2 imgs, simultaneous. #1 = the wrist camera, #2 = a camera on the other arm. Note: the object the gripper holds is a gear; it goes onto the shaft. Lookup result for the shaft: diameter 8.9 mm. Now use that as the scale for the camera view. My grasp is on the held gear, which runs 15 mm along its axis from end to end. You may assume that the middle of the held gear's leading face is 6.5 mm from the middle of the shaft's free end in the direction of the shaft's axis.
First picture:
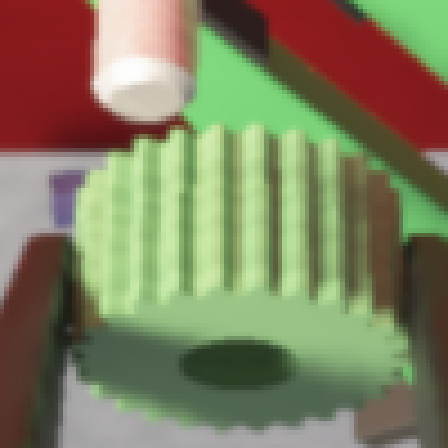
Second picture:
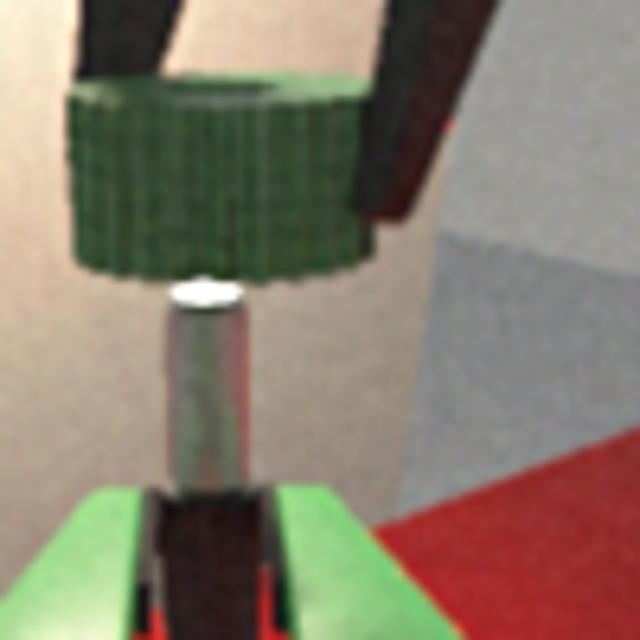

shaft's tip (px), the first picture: (145, 100)
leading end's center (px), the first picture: (239, 211)
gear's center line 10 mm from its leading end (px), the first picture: (239, 313)
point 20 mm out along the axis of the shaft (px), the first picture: (139, 308)
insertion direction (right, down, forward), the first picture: [0.00, -0.80, 0.59]
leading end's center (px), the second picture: (224, 252)
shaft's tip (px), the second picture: (206, 291)
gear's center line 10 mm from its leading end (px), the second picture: (223, 142)
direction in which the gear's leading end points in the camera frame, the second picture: [0.02, 0.92, 0.38]
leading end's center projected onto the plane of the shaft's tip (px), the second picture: (225, 319)
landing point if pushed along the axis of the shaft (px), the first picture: (239, 148)
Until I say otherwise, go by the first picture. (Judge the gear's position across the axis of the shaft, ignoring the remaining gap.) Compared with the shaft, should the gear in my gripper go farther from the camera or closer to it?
It should go closer to the camera.
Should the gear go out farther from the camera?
No
